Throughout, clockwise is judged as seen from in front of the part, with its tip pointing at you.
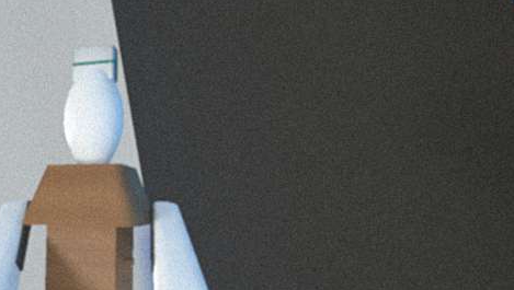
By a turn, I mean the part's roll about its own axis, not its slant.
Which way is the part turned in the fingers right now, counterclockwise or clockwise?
Clockwise
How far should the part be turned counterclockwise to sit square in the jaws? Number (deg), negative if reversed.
16
